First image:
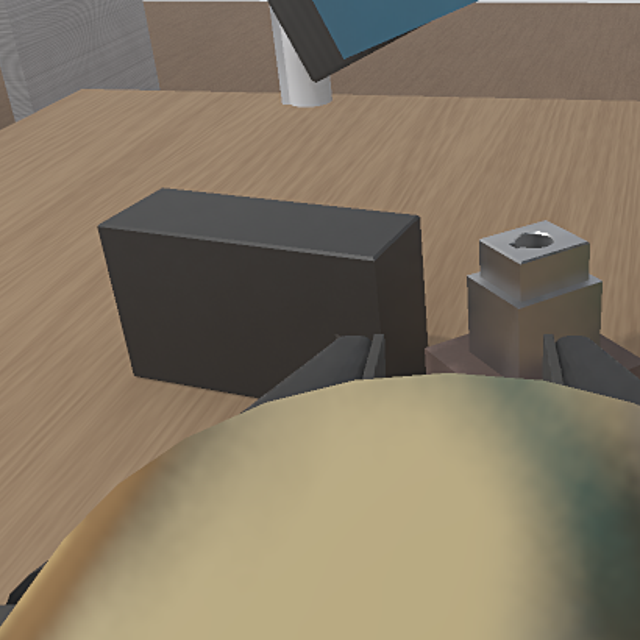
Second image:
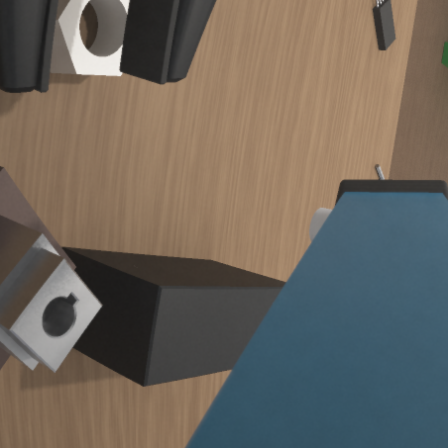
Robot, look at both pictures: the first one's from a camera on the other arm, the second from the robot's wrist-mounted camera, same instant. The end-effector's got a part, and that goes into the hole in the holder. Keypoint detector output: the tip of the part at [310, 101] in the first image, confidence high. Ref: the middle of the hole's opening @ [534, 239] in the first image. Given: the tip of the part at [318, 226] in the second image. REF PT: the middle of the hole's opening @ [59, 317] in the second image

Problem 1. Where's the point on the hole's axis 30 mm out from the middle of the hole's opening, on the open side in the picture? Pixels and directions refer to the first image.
[534, 91]
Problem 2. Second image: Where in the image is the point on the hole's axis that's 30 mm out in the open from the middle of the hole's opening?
[171, 375]
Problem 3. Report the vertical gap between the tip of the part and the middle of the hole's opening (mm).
33.5
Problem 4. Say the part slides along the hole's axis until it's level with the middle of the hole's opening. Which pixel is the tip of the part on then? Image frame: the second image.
[192, 196]
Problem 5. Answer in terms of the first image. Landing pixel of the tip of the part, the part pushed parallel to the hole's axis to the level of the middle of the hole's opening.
[331, 277]
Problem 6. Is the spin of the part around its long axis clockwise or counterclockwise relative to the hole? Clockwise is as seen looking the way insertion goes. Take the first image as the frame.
clockwise
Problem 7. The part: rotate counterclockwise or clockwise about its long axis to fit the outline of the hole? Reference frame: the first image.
counterclockwise
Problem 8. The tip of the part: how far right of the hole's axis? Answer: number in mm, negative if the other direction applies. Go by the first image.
-40.1
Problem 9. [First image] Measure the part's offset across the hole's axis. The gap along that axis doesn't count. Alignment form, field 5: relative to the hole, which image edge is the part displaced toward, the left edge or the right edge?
Left edge
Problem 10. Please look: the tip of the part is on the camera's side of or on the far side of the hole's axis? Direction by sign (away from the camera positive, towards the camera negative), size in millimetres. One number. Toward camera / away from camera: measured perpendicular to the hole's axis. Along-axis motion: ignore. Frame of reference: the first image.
-13.1
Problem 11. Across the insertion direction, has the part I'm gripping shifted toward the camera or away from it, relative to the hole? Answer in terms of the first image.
It has shifted toward the camera.
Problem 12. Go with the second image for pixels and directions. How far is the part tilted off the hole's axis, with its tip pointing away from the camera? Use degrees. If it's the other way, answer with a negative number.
0.0
